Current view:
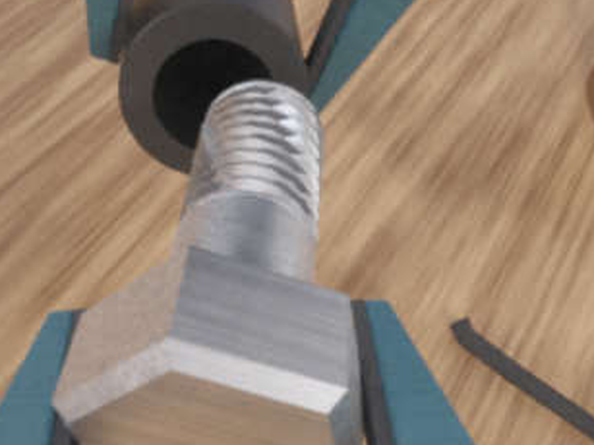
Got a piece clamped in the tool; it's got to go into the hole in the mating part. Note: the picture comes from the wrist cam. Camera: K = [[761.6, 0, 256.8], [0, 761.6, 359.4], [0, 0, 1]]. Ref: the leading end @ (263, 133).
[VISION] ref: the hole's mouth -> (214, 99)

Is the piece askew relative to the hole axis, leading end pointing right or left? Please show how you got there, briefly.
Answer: Leading end at (263, 133)
50 mm back along its center line: (225, 371)
If it were straight, that would be at (287, 362)
The difference has a component of 62.1 px left
At about 8.45 px/mm, that's 62.1 / 8.45 = 7.3 mm
Its tail end leans asin(7.3 / 50) = 8° that way, so its leading end points right
Answer: right
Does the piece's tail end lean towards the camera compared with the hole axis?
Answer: no
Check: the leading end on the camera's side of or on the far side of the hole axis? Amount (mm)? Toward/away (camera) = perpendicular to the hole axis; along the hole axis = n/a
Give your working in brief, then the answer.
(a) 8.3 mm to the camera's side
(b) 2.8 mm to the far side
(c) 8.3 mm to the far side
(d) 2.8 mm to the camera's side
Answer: Leading end at (263, 133), hole at (214, 99)
Gap along the axis ≈ 6.7 mm
Pushed straight in, it lands at (261, 112)
Its miss has a component of 15.7 px away from the camera
Scale that way ≈ 5.54 px/mm
Offset = 15.7 / 5.54 = 2.8 mm
Answer: b
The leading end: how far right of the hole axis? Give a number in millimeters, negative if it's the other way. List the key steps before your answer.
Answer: Leading end at (263, 133), hole at (214, 99)
Gap along the axis ≈ 6.7 mm
Pushed straight in, it lands at (261, 112)
Its miss has a component of 46.4 px right
Scale that way ≈ 6.02 px/mm
Offset = 46.4 / 6.02 = 7.7 mm
Answer: 7.7
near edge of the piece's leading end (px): (261, 81)
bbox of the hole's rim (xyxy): [152, 39, 275, 153]
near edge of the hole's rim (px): (208, 38)
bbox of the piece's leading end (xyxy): [208, 81, 319, 180]
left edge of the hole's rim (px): (152, 103)
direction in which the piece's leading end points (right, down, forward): [0.10, -0.76, 0.65]
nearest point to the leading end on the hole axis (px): (214, 120)
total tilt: 9°
